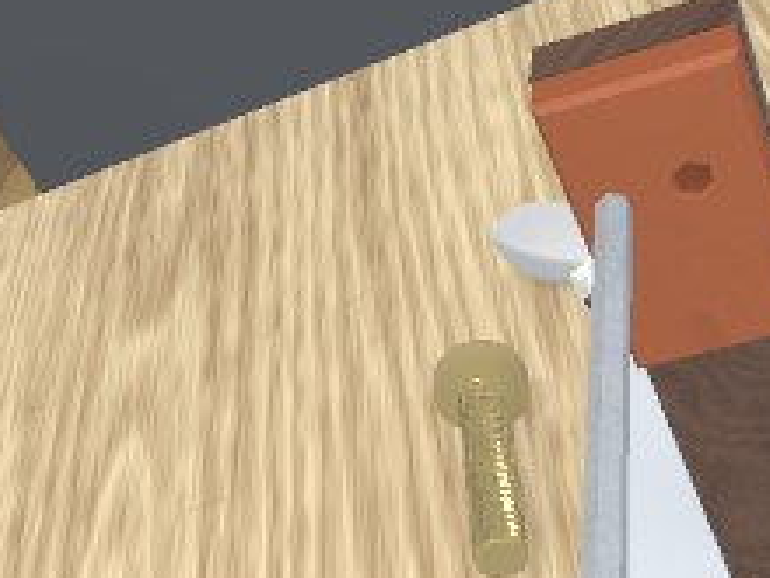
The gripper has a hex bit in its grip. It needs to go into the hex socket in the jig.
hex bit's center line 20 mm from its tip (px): (609, 355)
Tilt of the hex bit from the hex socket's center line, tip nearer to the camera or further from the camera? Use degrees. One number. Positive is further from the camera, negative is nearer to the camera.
0.0
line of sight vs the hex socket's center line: 32.3°
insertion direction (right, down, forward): [0.00, -0.72, 0.69]
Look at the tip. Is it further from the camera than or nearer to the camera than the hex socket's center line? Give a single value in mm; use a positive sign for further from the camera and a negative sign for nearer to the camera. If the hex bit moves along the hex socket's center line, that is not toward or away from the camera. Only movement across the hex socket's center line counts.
-2.9
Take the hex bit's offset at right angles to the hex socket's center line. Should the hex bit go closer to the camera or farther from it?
Farther
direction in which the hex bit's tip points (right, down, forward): [0.00, -0.72, 0.69]
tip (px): (613, 206)
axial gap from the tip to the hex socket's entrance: 8.4 mm
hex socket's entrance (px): (694, 180)
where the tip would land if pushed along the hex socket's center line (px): (615, 153)
